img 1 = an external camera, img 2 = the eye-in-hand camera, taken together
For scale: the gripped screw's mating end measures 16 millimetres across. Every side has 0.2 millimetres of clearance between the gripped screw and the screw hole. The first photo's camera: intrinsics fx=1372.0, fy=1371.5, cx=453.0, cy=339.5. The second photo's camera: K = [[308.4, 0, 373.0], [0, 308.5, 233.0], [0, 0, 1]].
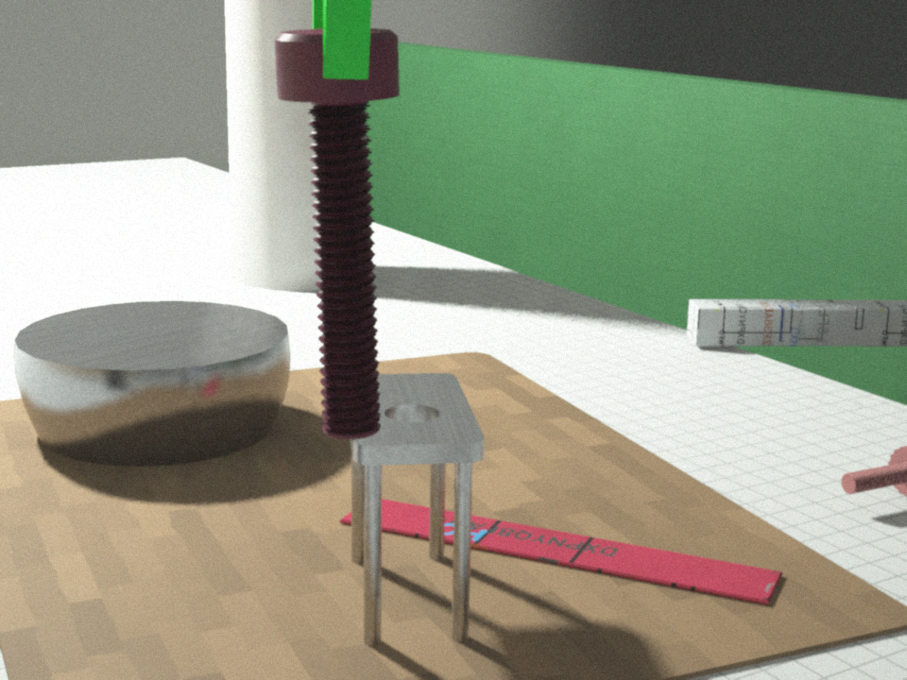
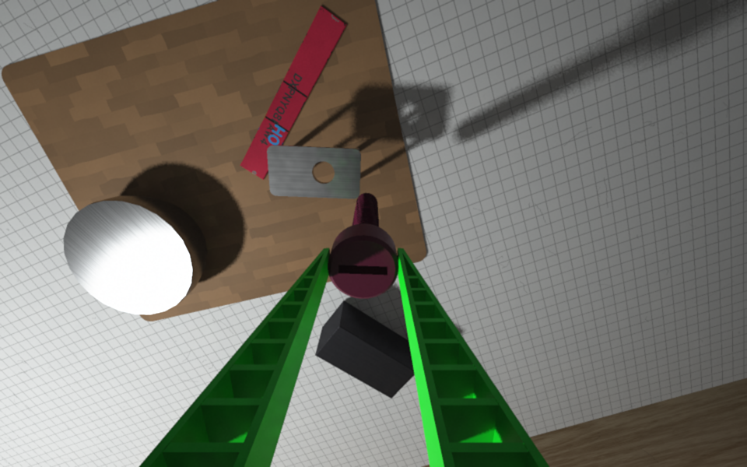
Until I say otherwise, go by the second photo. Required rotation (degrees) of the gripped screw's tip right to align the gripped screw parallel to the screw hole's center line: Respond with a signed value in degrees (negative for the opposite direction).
0
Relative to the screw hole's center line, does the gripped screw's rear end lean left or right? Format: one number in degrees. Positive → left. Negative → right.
0
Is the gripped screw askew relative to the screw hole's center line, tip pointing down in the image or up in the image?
Up
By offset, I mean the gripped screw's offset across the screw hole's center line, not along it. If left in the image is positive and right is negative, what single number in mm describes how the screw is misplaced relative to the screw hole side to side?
-32.0 mm
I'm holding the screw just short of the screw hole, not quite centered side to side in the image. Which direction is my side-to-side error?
Rightward.
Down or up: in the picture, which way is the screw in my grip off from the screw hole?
down
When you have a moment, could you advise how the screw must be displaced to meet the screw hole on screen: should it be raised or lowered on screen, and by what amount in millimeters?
Raised, 21.1 mm
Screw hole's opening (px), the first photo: (412, 413)
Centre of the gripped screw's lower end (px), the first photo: (351, 430)
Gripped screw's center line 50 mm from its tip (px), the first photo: (344, 246)
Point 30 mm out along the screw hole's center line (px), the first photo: (413, 313)
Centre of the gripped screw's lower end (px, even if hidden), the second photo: (367, 202)
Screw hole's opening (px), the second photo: (323, 172)
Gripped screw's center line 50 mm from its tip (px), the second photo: (365, 226)
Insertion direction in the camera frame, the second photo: [0.00, -0.33, 0.94]
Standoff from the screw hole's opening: 6.6 mm
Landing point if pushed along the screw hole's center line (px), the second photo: (367, 200)
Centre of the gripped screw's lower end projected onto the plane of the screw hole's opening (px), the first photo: (351, 453)
